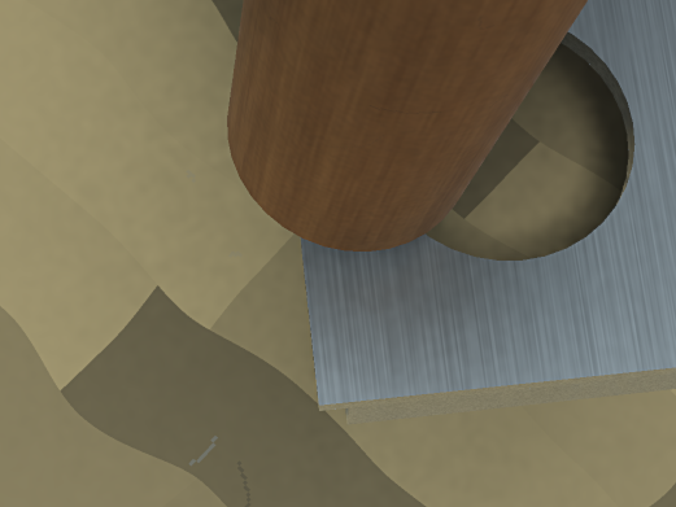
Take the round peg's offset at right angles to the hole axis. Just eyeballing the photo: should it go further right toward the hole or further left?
It should go further right.
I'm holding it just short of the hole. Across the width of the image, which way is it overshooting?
To the left.
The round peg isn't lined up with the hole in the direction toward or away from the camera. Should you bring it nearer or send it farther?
Farther
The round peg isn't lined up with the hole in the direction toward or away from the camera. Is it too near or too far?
Too near
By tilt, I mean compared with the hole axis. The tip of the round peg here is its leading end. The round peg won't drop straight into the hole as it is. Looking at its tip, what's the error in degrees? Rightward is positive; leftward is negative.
-8°
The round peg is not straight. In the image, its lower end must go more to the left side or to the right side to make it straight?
right
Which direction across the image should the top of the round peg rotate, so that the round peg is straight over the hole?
Left
